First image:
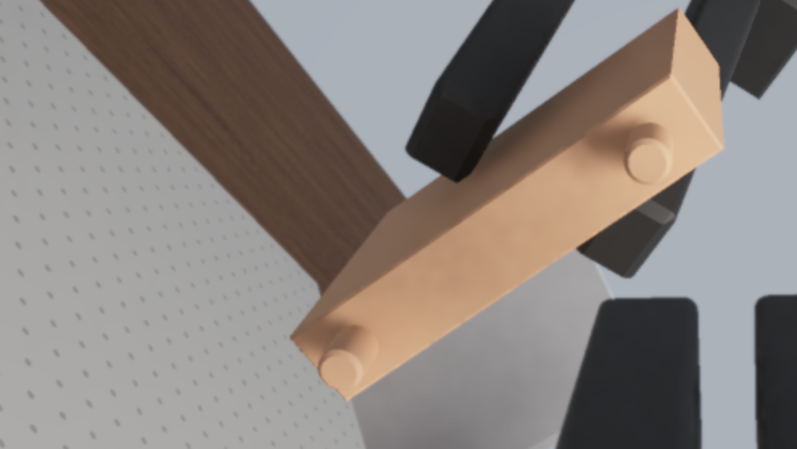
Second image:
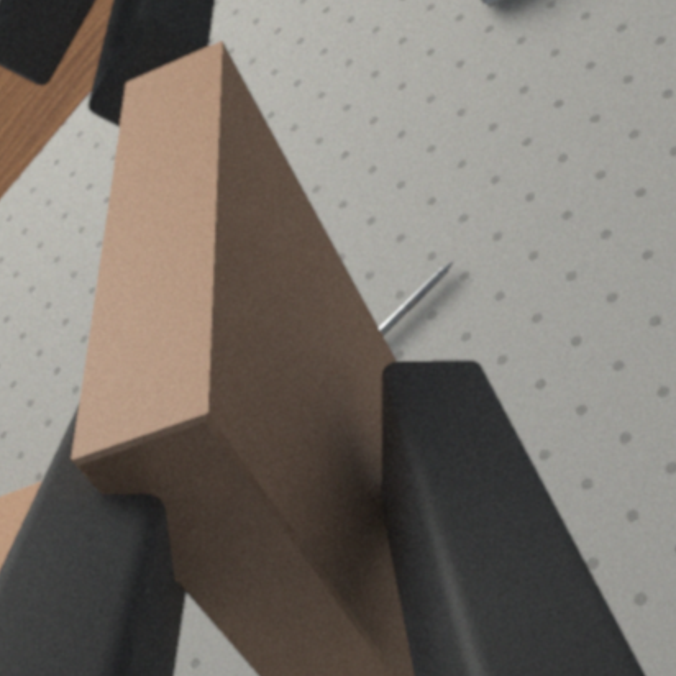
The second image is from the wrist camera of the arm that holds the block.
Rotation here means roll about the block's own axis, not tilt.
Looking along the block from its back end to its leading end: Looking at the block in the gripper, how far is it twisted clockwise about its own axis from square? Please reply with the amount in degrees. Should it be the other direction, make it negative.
-24

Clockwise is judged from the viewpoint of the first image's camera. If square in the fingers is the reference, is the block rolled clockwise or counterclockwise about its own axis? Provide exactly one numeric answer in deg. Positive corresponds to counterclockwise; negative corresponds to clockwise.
-24

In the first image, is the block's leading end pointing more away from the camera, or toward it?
Toward

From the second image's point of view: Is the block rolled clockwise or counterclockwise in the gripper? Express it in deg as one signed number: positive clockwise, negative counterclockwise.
-24
